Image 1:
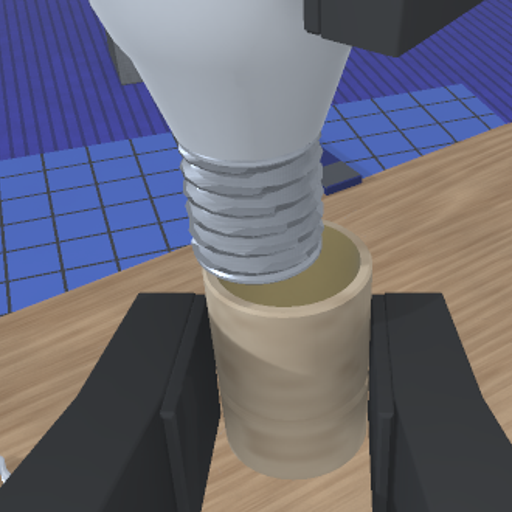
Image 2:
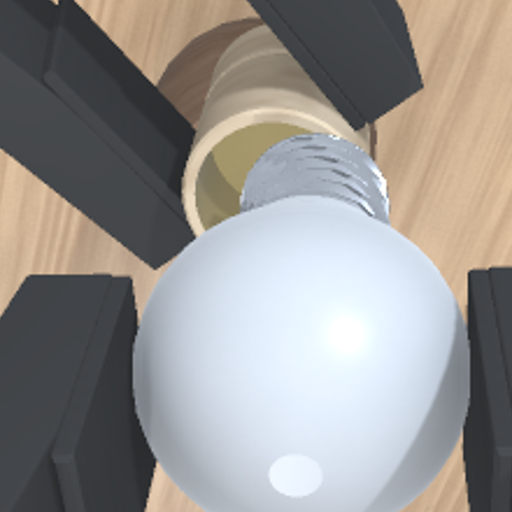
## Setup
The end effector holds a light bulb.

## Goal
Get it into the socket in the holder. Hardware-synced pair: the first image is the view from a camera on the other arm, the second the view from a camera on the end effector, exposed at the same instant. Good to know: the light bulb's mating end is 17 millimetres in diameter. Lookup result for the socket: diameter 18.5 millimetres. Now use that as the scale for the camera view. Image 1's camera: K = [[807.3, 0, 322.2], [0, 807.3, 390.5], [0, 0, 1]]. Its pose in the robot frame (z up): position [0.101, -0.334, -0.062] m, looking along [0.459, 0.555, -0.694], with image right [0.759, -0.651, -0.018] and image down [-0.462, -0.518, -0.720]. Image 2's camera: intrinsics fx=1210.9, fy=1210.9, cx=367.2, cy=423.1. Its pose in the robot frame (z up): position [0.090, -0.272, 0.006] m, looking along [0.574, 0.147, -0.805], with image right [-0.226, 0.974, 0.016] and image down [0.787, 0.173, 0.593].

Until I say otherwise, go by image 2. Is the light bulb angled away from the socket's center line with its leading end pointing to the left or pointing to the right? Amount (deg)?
0.0°

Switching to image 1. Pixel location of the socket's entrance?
(287, 260)

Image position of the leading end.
(258, 247)

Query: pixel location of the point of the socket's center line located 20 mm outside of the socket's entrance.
(279, 109)

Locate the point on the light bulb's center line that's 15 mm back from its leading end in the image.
(249, 139)

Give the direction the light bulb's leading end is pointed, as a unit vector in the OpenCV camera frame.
[0.01, 0.71, 0.71]

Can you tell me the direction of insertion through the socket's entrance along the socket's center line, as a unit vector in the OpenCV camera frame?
[0.01, 0.71, 0.71]

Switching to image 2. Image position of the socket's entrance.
(276, 199)

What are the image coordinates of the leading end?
(316, 199)

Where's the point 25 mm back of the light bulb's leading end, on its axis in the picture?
(308, 311)

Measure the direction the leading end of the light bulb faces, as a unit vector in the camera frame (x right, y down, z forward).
[0.00, -0.58, 0.81]

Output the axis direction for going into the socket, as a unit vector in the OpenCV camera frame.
[0.00, -0.58, 0.81]

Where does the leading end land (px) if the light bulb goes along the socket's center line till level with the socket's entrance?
(316, 199)

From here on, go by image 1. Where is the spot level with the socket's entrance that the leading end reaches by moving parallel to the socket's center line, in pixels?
(258, 248)
